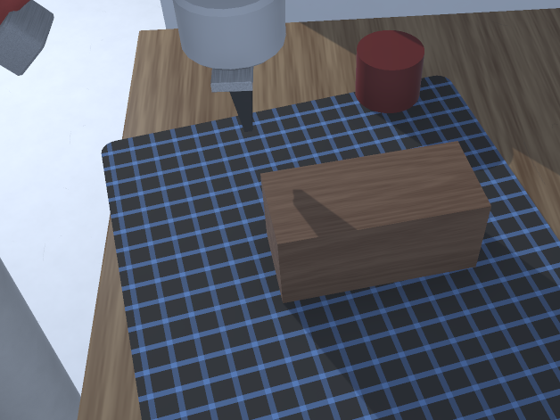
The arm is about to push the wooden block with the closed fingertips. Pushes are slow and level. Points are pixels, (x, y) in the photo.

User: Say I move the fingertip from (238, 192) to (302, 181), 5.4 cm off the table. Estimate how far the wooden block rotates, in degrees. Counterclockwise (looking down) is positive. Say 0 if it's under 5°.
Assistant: -10
